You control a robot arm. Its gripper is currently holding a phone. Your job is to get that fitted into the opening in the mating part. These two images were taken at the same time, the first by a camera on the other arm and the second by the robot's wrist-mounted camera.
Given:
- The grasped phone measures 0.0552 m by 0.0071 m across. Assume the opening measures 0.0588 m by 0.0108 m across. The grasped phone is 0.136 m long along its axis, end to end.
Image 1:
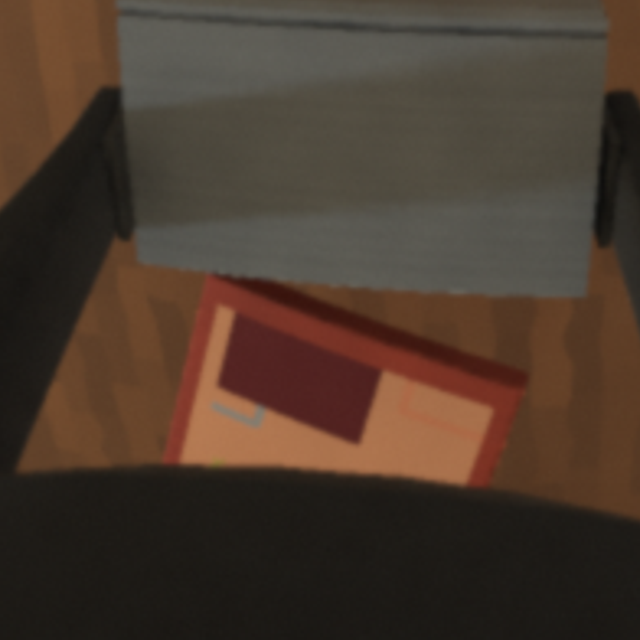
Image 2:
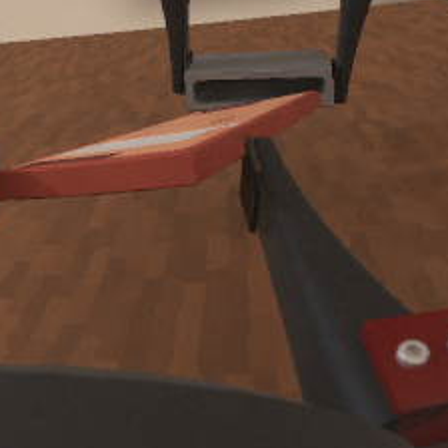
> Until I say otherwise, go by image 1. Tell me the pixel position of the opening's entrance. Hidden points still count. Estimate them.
(363, 258)
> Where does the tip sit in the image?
(365, 324)
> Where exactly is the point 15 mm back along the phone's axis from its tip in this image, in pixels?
(343, 399)
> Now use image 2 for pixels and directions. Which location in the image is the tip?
(257, 109)
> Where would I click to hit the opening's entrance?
(258, 90)
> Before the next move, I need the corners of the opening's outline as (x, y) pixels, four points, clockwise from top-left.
(192, 80), (324, 75), (325, 99), (194, 103)
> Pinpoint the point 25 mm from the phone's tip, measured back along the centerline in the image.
(238, 117)
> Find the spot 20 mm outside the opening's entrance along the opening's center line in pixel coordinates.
(257, 102)
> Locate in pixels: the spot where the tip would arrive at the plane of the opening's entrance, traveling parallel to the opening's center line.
(258, 99)
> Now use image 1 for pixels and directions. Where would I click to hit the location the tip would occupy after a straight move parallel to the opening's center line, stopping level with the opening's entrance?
(365, 244)
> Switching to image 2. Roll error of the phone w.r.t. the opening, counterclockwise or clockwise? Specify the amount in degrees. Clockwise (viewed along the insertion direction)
11° counterclockwise
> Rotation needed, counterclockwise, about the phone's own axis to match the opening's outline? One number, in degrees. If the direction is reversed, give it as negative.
-11
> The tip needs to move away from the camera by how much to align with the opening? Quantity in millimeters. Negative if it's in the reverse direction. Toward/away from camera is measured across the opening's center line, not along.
-4.2
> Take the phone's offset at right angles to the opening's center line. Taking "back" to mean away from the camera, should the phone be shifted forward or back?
forward
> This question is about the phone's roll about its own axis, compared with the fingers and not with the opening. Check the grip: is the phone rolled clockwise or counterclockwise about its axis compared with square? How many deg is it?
12° counterclockwise
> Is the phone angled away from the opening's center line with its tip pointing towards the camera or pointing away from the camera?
away
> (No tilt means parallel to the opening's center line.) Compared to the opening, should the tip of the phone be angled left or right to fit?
Left.
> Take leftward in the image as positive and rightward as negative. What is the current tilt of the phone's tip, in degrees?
-15°
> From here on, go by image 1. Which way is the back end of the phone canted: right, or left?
It's canted left.
